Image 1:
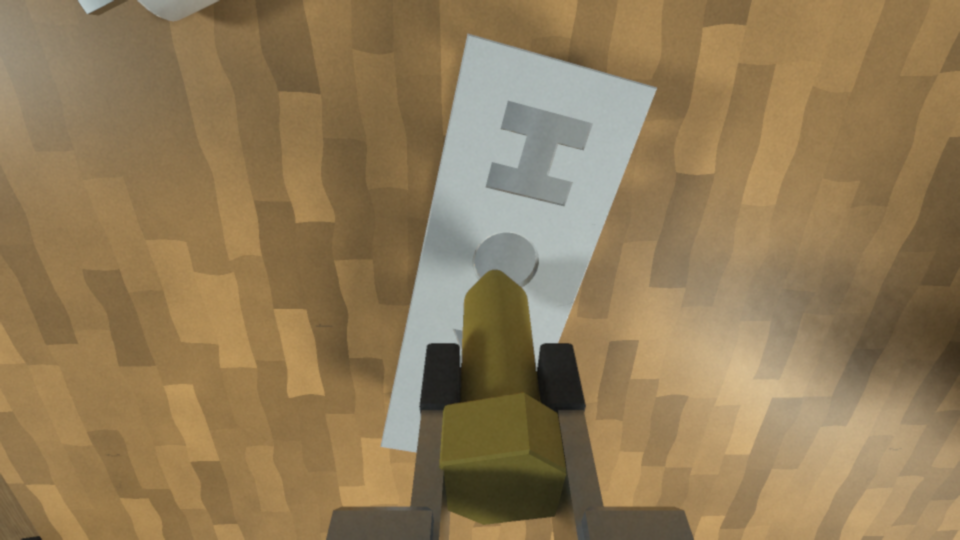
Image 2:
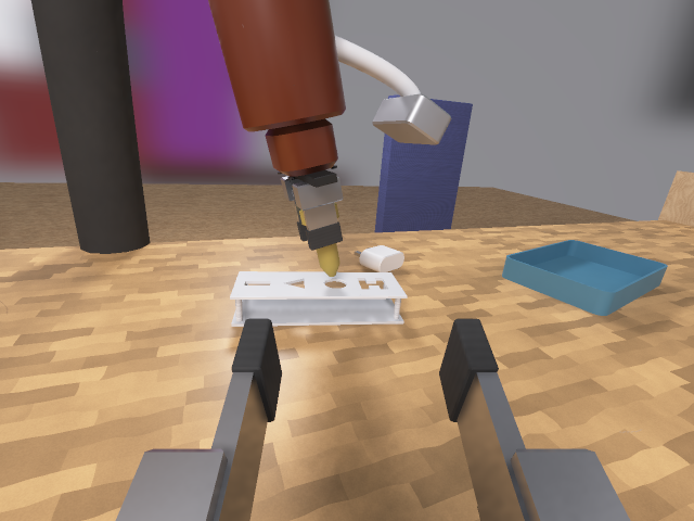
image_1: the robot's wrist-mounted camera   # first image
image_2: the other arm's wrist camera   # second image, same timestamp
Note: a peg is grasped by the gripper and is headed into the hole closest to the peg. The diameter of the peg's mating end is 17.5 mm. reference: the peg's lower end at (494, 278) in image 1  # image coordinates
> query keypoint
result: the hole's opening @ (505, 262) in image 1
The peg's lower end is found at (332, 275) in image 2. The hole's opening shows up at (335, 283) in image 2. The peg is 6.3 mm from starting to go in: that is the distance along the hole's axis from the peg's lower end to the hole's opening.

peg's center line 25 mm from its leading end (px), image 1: (497, 343)
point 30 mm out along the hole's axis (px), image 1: (515, 313)
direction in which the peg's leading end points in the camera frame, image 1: [0.00, -0.63, 0.77]
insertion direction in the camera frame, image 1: [-0.03, -0.43, 0.90]
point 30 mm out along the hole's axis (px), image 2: (337, 250)
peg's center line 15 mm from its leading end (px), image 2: (329, 259)
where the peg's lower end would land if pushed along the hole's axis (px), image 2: (331, 281)
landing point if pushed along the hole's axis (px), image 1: (493, 268)
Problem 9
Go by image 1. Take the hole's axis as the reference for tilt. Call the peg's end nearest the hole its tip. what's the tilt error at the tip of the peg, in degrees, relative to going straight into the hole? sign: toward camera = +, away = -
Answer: +14°
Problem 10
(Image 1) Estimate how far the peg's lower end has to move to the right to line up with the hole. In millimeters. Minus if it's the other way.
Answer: +3.9
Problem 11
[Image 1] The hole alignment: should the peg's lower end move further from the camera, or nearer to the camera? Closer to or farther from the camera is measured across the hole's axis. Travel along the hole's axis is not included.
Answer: nearer
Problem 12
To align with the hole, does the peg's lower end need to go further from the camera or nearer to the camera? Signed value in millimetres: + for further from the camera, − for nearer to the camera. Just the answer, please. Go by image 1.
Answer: -1.4
